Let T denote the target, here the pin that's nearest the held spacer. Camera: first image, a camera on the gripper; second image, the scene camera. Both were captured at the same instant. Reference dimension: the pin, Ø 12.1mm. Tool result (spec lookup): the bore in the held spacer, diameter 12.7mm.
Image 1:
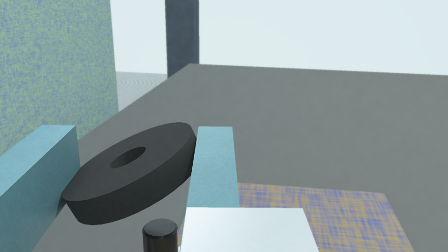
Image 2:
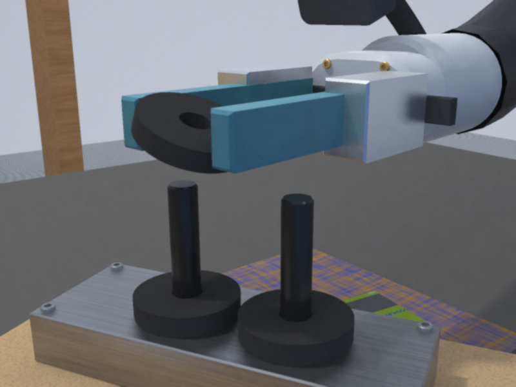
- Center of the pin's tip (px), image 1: [160, 226]
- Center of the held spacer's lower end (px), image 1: [140, 179]
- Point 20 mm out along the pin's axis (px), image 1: [157, 174]
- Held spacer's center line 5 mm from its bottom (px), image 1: [133, 167]
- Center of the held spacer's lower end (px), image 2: [190, 140]
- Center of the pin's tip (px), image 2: [182, 183]
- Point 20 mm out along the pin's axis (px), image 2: [180, 133]
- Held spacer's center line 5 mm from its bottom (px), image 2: [193, 129]
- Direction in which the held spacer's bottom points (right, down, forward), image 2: [-0.30, 0.81, 0.51]
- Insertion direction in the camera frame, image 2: [0.01, 0.96, 0.28]
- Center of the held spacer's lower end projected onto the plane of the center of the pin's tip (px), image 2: [191, 186]
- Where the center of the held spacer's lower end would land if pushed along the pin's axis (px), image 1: [143, 226]
